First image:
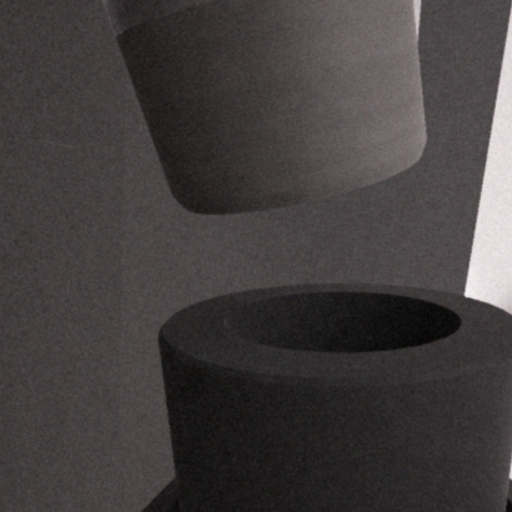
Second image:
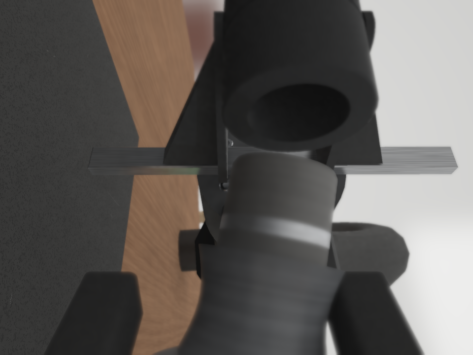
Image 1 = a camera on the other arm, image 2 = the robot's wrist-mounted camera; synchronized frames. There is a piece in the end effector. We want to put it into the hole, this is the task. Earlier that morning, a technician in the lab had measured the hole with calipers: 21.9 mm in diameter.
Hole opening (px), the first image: (342, 315)
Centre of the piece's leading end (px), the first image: (301, 175)
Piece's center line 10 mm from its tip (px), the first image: (270, 37)
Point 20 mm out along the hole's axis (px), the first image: (343, 74)
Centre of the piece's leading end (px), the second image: (284, 169)
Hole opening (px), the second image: (298, 116)
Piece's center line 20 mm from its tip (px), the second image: (268, 268)
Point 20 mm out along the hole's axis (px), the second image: (305, 202)
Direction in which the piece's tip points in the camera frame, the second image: [0.19, -0.96, 0.22]
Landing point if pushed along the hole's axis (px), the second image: (281, 118)
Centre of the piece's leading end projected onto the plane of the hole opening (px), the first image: (304, 317)
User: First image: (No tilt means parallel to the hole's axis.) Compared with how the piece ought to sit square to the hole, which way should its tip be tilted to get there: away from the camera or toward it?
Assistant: Toward it
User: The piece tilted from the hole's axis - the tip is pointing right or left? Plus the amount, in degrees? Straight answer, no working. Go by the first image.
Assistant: 11° right
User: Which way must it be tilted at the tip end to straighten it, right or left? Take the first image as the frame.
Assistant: left
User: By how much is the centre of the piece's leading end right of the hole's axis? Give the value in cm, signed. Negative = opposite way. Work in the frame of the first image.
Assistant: -0.36
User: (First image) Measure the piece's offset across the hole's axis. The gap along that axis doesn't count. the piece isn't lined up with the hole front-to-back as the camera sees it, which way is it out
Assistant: forward, toward the camera
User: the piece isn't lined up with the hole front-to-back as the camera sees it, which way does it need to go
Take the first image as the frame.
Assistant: back, away from the camera
